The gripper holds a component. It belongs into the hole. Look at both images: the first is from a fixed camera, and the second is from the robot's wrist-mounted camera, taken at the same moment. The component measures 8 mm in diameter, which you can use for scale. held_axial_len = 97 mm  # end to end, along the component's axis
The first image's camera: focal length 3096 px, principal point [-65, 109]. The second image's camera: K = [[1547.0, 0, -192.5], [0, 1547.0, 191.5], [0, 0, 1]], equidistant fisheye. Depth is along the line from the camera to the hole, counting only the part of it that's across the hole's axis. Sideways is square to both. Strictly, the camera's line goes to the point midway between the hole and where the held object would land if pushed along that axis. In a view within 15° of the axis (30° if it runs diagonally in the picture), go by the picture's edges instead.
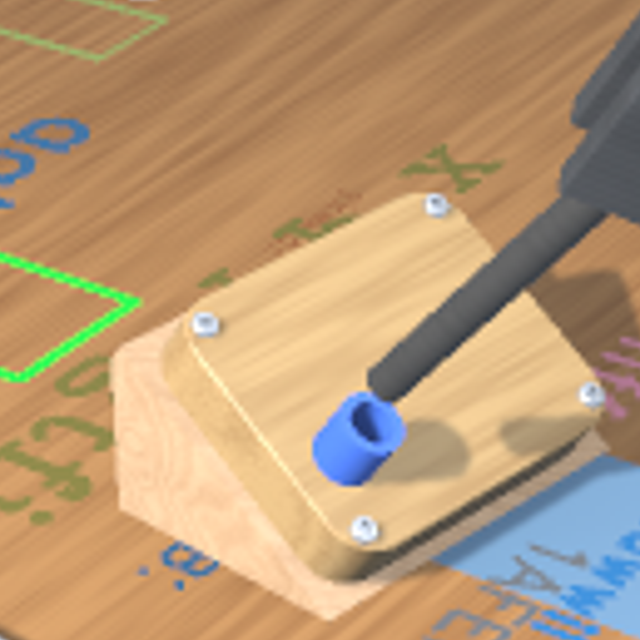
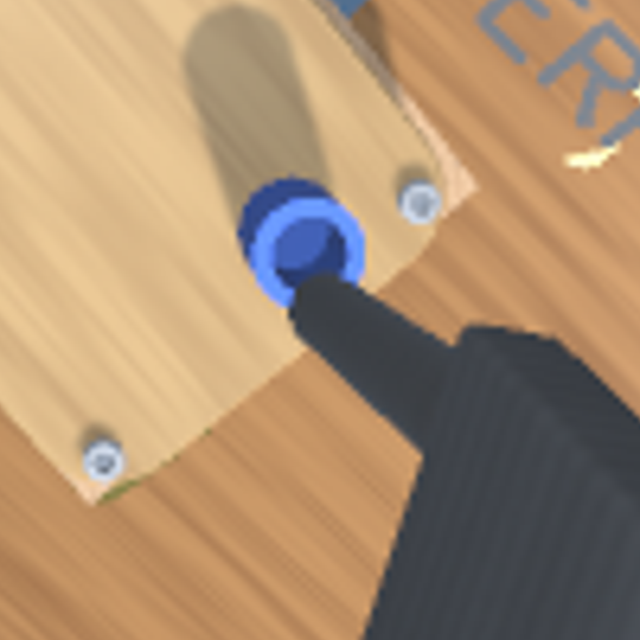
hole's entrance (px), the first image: [372, 422]
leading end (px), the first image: [384, 384]
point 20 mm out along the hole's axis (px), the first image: [418, 368]
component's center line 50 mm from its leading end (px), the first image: [535, 249]
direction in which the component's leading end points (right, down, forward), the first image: [-0.41, 0.53, 0.74]
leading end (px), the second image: [325, 310]
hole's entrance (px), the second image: [309, 255]
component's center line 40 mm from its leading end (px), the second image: [424, 388]
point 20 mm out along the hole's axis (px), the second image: [344, 300]
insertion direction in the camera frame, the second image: [0.14, -0.18, 0.97]
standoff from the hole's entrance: 0.0122 m
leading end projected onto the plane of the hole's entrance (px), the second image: [305, 282]
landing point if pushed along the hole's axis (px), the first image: [357, 417]
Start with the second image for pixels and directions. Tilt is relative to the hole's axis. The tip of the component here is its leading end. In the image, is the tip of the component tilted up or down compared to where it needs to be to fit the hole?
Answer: down
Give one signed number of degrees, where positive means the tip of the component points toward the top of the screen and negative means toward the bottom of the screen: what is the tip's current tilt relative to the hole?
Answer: -6
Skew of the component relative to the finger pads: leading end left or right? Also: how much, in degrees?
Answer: right, 3°
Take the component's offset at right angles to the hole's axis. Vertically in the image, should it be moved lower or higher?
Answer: Higher
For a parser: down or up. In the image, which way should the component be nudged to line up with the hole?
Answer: up
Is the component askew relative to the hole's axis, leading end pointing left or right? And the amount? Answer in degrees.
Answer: left, 1°
